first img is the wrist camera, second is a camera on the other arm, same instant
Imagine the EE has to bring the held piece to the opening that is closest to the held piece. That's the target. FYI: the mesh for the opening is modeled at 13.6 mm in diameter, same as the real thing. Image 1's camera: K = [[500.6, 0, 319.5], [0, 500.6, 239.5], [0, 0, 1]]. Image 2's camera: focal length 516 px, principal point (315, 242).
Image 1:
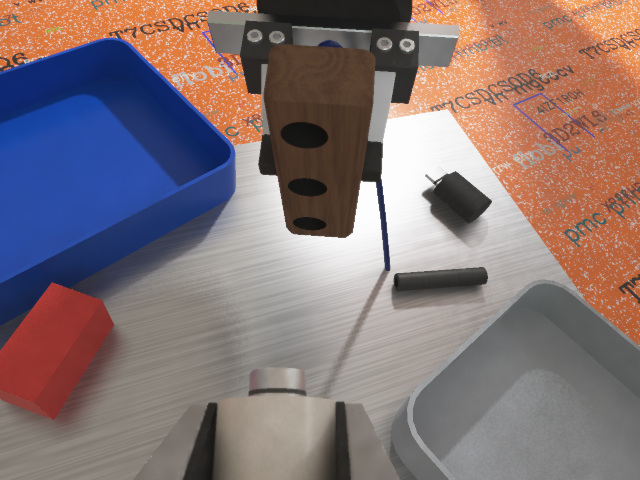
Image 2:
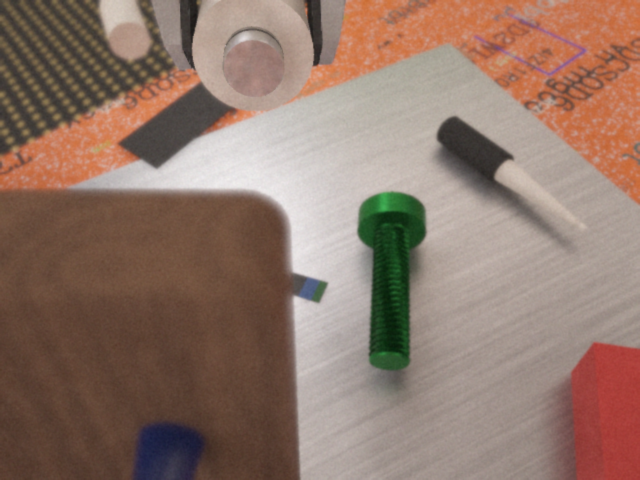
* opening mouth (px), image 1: (304, 135)

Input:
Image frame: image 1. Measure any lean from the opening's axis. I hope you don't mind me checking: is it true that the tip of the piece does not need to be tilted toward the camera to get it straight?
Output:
No

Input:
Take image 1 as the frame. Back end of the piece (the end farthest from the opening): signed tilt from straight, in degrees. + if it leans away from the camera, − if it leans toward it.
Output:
-4°

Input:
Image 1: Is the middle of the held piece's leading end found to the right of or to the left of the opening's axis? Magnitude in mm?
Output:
0.3 mm left
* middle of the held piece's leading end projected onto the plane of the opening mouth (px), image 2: (197, 289)
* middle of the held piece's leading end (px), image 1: (278, 372)

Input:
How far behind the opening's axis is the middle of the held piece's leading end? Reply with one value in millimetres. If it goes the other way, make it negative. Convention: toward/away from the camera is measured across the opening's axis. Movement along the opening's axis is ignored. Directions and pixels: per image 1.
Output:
-3.3

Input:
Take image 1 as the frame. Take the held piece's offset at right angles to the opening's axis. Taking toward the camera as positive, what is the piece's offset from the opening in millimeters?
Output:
3.3 mm
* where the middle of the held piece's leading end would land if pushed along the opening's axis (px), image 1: (304, 129)
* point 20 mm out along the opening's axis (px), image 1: (297, 199)
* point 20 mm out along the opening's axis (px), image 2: (226, 208)

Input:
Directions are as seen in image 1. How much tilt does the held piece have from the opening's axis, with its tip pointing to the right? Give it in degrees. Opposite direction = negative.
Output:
-5

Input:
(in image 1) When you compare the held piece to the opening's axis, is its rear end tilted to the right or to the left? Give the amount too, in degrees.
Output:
5° right
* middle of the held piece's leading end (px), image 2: (253, 69)
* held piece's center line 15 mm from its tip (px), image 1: (276, 442)
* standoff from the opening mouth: 65.5 mm
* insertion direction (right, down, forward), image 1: [0.08, -0.93, 0.35]
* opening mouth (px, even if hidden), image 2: (202, 309)
